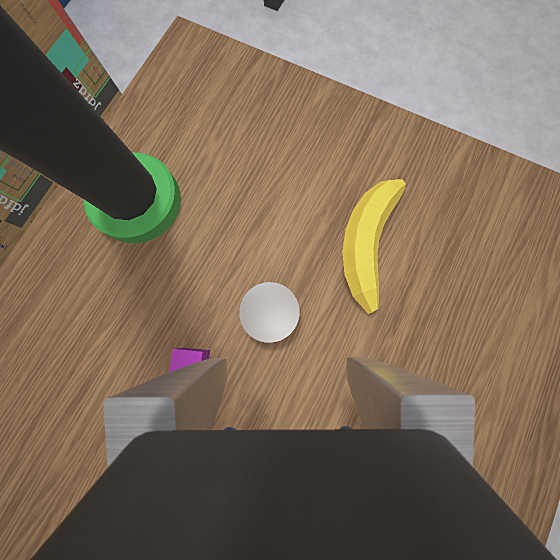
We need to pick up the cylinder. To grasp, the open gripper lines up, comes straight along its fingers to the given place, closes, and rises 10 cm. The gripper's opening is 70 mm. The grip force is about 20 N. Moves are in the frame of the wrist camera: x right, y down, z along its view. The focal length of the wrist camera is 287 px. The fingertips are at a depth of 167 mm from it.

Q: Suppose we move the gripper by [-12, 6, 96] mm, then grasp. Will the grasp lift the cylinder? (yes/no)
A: no

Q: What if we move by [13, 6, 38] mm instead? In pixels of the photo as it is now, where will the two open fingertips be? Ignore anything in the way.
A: [254, 360] and [352, 359]

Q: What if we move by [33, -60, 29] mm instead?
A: [282, 268] and [384, 266]

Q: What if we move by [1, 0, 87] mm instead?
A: [246, 338] and [325, 337]

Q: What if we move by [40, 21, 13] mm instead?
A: [293, 395] and [404, 394]

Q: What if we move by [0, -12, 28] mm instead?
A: [234, 338] and [337, 337]

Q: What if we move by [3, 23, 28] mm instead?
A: [238, 390] and [341, 390]
